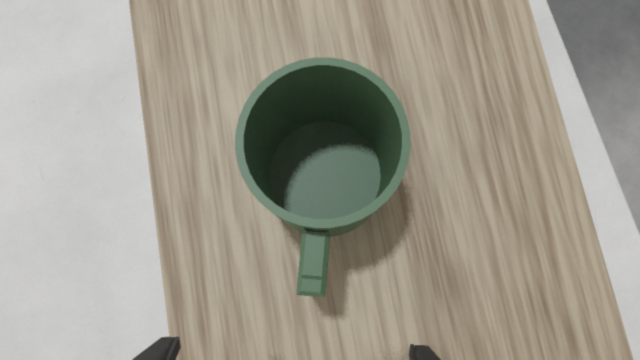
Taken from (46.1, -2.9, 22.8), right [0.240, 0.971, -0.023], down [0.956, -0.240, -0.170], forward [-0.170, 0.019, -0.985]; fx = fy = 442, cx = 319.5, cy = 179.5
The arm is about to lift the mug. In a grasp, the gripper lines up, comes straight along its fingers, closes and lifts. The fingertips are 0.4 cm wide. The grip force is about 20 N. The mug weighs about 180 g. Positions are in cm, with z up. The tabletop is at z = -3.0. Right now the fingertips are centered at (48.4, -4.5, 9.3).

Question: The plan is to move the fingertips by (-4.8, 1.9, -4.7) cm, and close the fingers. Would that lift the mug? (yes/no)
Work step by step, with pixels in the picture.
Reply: Open fingertips: (239, 191) and (401, 195)
Their height above the table: 7.6 cm
Way in: clear.
The fingers overlap it by 1.0 cm from their tips.
They meet a corner or a slope.
That's too steep for friction to hold.
Answer: no
